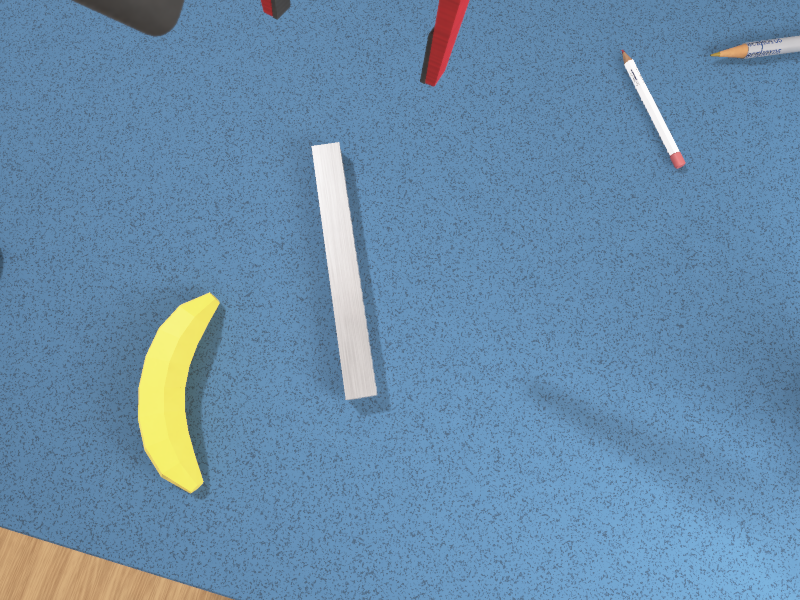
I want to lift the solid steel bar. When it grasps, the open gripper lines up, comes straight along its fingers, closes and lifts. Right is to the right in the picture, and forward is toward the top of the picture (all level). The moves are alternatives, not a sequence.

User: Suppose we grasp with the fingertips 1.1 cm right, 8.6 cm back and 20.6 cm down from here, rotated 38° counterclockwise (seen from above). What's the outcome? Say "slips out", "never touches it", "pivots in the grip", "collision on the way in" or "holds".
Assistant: collision on the way in

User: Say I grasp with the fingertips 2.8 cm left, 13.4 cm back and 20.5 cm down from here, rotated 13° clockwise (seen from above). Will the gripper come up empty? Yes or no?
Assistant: Yes
